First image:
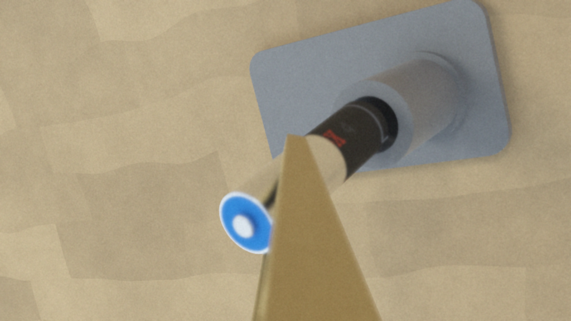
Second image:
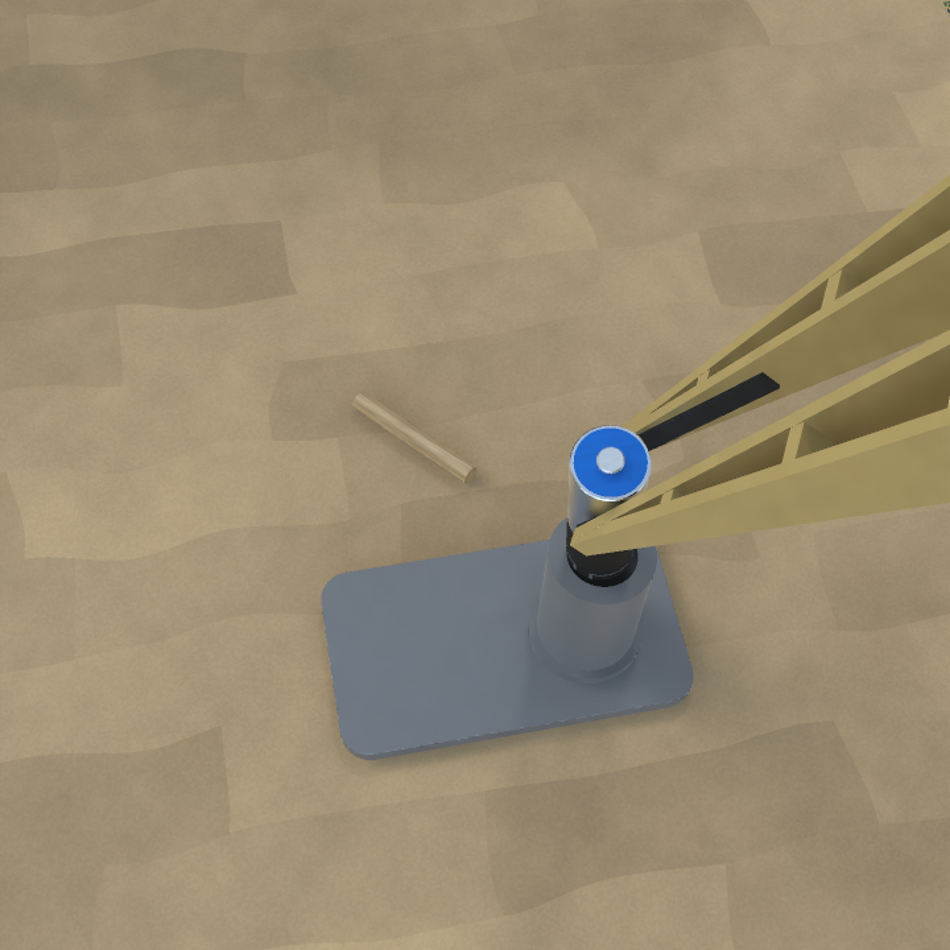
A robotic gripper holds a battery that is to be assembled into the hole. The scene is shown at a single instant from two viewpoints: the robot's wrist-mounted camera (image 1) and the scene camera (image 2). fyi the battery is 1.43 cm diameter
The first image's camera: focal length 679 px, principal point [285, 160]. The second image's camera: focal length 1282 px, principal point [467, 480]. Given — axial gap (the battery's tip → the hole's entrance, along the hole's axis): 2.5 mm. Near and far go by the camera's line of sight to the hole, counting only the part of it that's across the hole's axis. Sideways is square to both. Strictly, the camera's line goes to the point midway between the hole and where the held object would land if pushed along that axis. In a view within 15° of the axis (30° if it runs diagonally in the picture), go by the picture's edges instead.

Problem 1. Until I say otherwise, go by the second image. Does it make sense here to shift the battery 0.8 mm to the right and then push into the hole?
No. Swing the battery's back end 11 degrees further from the camera, pivoting on its tip. Then make that move, and guide it straight in.
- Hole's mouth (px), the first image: [370, 125]
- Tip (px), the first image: [363, 126]
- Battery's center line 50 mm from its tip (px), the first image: [246, 224]
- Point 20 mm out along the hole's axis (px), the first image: [335, 144]
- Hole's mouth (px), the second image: [602, 554]
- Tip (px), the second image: [599, 547]
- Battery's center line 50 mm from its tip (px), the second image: [610, 462]
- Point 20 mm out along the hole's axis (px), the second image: [613, 508]
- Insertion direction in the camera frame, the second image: [-0.02, 0.51, 0.86]
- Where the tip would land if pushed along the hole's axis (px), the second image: [598, 553]
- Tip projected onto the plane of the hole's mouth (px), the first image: [367, 123]

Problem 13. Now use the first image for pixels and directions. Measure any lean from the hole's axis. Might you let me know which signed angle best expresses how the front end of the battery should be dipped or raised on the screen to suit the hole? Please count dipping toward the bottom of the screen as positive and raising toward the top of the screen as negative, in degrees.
+7°

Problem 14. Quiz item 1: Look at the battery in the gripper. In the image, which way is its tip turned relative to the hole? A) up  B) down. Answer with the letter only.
A
